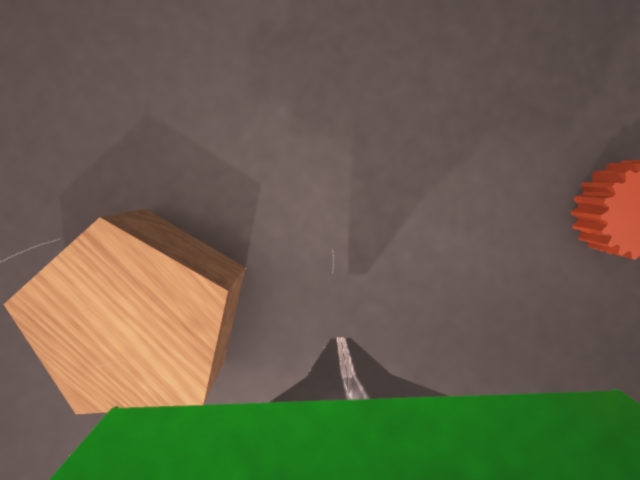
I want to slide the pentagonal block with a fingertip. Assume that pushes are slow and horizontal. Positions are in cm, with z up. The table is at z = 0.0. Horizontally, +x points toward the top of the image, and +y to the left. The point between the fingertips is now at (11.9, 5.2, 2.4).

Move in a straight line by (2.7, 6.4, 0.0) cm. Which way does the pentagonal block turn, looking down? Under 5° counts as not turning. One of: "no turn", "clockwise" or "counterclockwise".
counterclockwise
